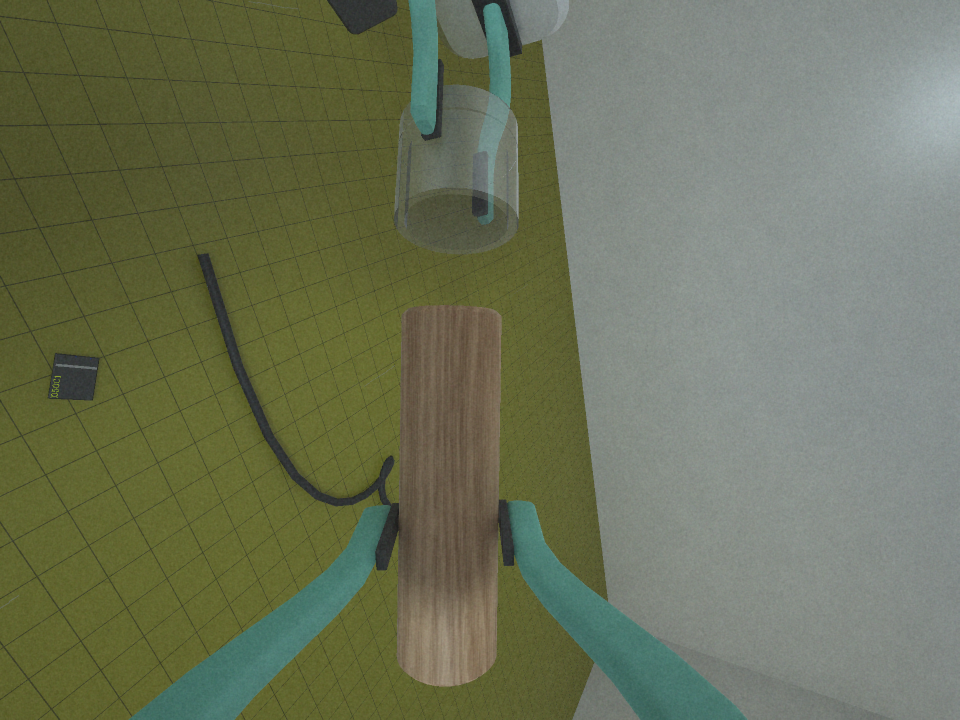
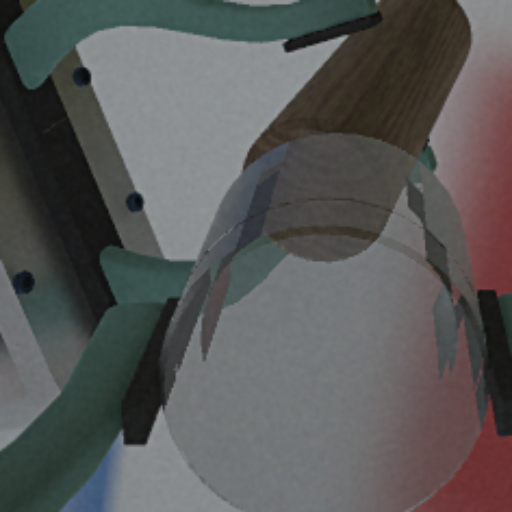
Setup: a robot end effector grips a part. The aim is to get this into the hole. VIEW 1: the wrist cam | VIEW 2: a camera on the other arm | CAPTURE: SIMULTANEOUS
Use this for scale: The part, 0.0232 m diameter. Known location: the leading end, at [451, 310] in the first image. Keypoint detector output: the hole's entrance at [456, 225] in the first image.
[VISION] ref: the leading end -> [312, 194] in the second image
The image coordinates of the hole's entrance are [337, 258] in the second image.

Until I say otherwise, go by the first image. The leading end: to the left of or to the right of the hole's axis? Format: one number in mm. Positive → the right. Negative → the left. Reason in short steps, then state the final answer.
Leading end at [451, 310], hole at [456, 225]
Gap along the axis ≈ 25.4 mm
Pushed straight in, it lands at [454, 214]
Its miss has a component of 2.4 px to the left
Scale that way ≈ 3.97 px/mm
Offset = 2.4 / 3.97 = 0.6 mm
Answer: -0.6
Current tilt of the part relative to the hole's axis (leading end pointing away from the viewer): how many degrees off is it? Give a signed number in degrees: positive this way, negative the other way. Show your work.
If it were straight, the part would be seen about 69° from end-on
It's seen about 84° from end-on
Its rear end leans 84 - 69 = 15° away from the viewer, so its leading end points toward the viewer
Answer: -15
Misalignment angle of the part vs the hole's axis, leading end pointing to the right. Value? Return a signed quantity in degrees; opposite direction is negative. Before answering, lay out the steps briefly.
Leading end at [451, 310]
50 mm back along its center line: [448, 524]
If it were straight, that would be at [445, 536]
The difference has a component of 2.7 px to the right
At about 4.53 px/mm, that's 2.7 / 4.53 = 0.6 mm
Its rear end leans asin(0.6 / 50) = 1° that way, so its leading end points to the left
Answer: -1
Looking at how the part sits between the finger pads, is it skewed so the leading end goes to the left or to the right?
right
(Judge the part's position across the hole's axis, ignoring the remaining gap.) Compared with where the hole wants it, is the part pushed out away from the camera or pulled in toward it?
Pulled in
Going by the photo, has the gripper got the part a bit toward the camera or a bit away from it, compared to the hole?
A bit toward the camera, 5.0 mm.
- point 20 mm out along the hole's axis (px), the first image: [454, 297]
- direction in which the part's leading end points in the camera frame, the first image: [0.01, -1.00, 0.00]
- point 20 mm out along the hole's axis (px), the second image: [344, 198]
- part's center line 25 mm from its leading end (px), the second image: [356, 130]
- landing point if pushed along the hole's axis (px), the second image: [298, 270]
